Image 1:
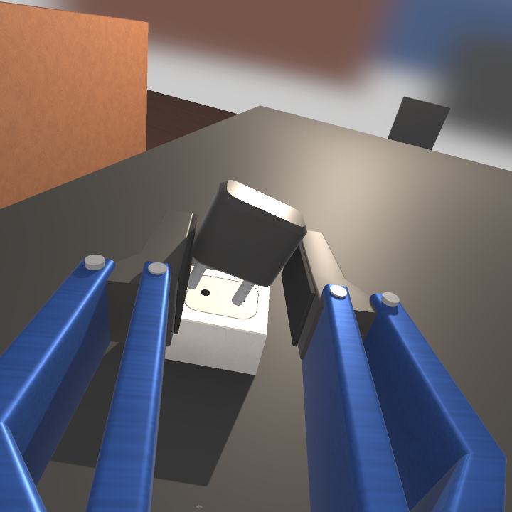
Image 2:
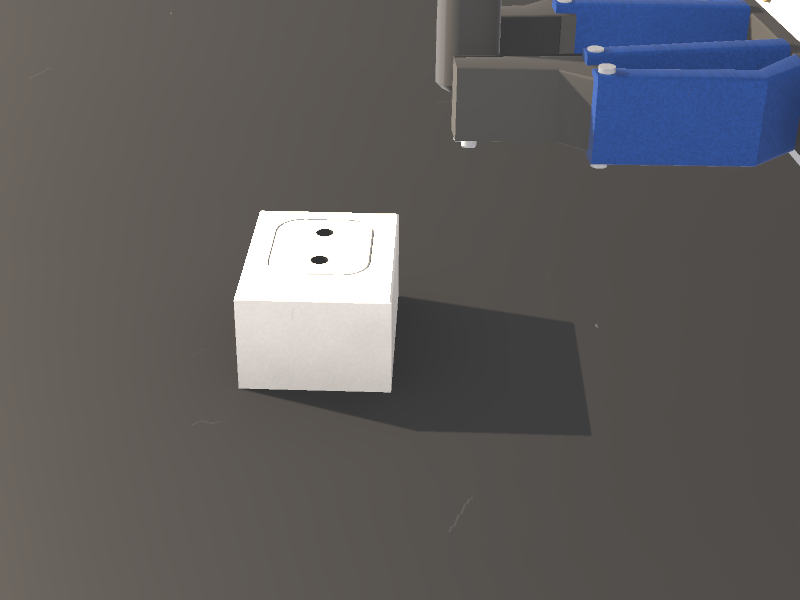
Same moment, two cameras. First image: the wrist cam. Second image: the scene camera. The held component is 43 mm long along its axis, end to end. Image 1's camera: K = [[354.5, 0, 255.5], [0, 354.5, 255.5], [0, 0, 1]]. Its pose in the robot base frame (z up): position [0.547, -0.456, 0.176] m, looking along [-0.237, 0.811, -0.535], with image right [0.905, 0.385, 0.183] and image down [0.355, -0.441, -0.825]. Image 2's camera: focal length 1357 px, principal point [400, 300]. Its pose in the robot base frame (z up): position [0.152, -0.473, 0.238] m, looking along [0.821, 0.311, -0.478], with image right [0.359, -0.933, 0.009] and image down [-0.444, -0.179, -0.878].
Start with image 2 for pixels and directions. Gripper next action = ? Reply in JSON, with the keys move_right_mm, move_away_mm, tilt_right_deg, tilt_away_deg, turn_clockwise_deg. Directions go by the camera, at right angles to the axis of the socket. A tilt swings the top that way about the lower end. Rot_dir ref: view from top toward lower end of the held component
{"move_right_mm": -42.5, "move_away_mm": 3.5, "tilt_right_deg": -1, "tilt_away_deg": -17, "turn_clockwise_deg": 6}

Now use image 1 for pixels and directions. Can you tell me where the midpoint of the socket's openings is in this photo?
[222, 295]

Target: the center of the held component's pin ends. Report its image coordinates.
[213, 294]

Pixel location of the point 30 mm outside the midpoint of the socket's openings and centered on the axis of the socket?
[230, 249]

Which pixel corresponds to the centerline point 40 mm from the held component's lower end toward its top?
[262, 211]

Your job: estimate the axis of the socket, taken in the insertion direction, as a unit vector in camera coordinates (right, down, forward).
[-0.18, 0.82, 0.54]

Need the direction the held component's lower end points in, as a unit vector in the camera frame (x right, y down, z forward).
[-0.46, 0.73, 0.50]

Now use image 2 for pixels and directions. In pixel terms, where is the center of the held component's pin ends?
[464, 144]

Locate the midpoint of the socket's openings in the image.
[322, 245]

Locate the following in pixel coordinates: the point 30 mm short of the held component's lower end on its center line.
[467, 40]

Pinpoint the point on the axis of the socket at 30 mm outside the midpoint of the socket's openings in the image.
[320, 155]

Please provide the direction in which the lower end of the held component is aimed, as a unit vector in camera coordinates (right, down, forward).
[-0.02, 0.98, 0.21]

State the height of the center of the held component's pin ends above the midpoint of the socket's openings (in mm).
35 mm

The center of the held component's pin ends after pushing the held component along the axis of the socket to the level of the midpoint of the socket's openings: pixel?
[460, 251]

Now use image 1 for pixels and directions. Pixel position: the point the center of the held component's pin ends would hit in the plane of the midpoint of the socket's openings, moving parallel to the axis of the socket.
[204, 356]
